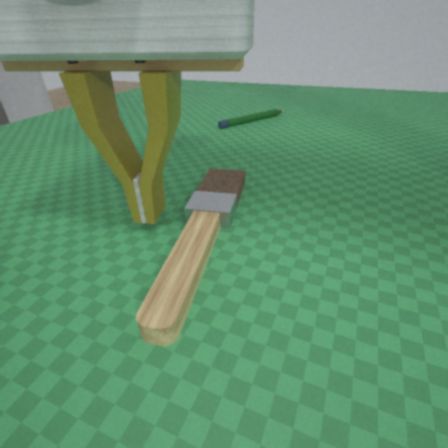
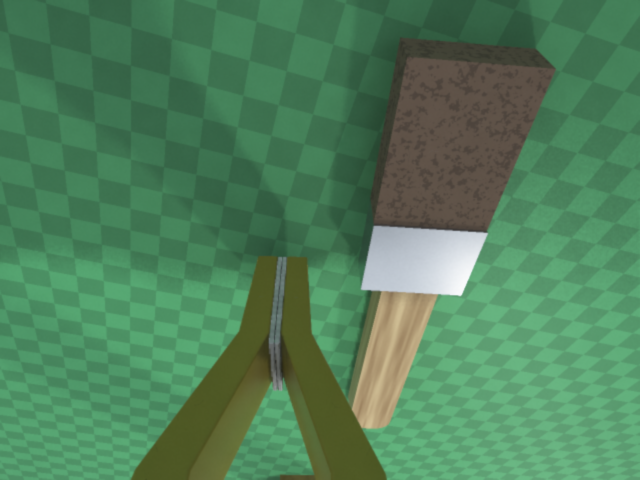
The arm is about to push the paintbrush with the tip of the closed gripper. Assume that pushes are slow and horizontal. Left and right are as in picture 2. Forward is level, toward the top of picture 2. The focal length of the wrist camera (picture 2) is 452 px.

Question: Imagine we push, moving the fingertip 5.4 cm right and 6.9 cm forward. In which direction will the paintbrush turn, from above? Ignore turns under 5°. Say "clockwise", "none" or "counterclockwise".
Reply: clockwise
